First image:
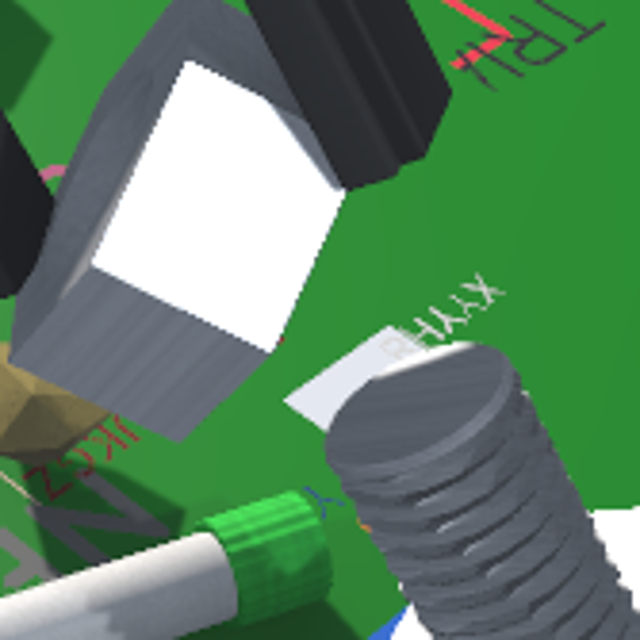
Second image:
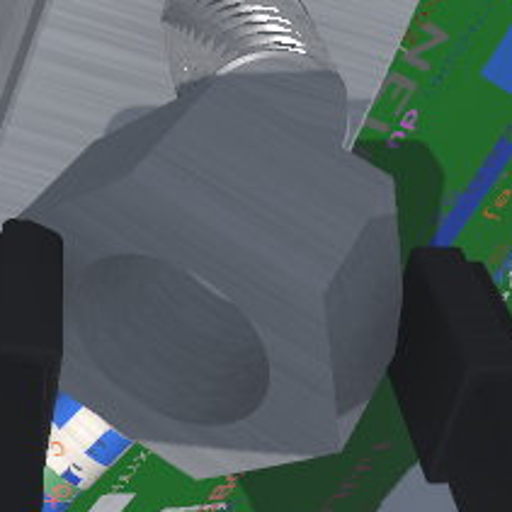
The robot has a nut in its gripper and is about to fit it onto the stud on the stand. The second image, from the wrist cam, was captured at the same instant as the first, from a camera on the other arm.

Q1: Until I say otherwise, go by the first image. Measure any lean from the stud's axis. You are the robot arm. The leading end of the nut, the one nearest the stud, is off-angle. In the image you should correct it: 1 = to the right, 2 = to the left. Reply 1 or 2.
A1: 2
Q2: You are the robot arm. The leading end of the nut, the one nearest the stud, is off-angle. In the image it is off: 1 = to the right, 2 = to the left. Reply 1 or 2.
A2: 1
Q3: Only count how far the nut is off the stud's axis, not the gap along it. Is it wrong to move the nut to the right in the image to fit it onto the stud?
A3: No
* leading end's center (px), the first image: [267, 255]
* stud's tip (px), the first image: [414, 402]
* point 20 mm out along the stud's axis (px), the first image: [335, 256]
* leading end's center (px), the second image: [248, 235]
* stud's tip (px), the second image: [270, 128]
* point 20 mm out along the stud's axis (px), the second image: [295, 205]
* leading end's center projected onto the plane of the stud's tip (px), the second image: [224, 141]
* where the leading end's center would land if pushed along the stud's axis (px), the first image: [362, 427]
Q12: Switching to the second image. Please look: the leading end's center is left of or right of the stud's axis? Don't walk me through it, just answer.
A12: left
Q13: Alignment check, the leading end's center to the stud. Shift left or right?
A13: right
